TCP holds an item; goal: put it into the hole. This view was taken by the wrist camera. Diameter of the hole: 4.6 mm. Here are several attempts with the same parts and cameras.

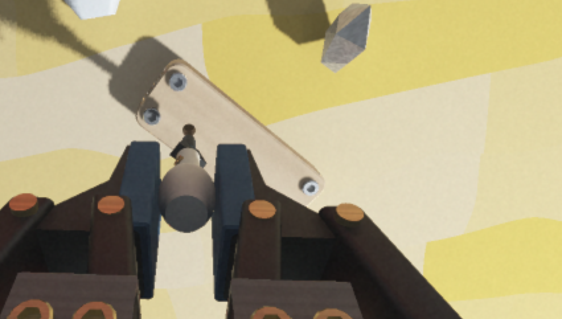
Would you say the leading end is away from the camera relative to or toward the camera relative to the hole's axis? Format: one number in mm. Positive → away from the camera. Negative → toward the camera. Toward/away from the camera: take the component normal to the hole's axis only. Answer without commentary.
0
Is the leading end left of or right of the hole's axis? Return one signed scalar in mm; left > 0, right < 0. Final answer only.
0
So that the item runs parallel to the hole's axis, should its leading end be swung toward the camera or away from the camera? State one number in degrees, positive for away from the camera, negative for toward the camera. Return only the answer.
0
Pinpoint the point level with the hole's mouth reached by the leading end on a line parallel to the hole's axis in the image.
(188, 130)
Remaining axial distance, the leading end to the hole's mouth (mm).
11 mm

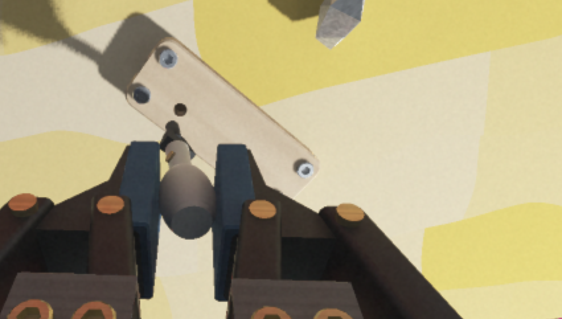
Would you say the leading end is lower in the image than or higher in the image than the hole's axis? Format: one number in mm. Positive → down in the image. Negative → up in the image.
+2
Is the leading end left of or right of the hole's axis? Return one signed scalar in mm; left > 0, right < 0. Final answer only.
+2
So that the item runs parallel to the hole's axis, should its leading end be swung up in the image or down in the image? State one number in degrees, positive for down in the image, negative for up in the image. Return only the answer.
+8
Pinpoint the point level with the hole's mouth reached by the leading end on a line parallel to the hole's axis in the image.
(173, 117)
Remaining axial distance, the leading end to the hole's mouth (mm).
Unclear from nearly end-on: about 2 to 17 mm. A look from the side would settle it.

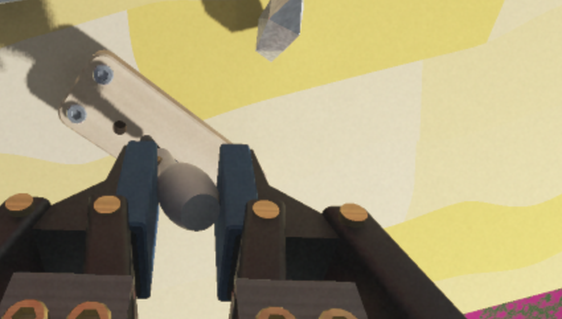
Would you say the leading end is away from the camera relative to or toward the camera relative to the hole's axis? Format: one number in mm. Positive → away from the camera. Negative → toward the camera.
+3
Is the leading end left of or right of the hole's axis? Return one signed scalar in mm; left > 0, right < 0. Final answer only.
-8
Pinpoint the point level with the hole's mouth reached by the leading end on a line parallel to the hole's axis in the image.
(145, 138)
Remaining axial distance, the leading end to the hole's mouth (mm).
3 mm
